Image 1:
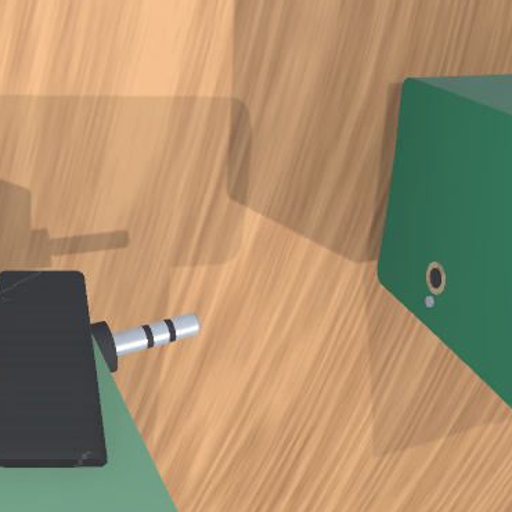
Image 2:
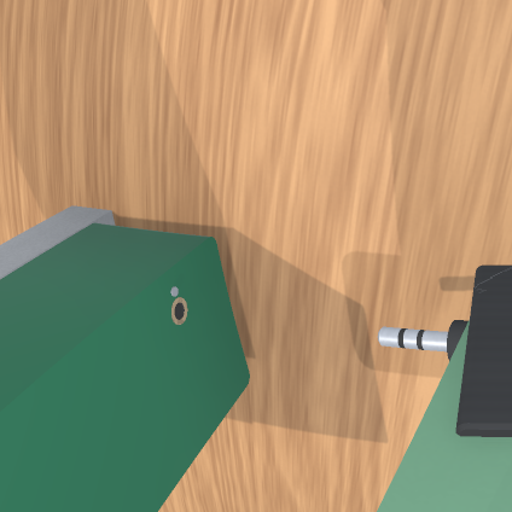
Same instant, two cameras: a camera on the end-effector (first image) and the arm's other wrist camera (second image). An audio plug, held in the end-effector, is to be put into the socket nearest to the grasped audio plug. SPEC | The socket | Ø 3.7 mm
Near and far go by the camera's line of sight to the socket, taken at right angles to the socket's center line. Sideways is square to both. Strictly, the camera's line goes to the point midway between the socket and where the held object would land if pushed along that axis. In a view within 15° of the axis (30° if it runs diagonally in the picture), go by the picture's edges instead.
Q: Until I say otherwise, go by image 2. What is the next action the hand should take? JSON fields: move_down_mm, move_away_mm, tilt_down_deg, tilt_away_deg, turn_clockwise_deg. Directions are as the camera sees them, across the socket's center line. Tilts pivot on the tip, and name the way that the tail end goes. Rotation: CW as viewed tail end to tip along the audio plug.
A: {"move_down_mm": 0.3, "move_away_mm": 1.2, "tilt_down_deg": -1, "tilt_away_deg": 10, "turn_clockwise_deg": 0}
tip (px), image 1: (197, 322)
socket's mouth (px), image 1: (435, 278)
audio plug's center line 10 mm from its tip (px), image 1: (135, 339)
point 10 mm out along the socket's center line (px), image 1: (389, 286)
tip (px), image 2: (380, 336)
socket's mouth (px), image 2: (179, 311)
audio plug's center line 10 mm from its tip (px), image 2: (432, 340)
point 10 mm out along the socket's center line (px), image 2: (218, 317)
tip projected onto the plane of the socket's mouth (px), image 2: (176, 309)
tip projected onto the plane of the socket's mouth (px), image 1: (437, 284)
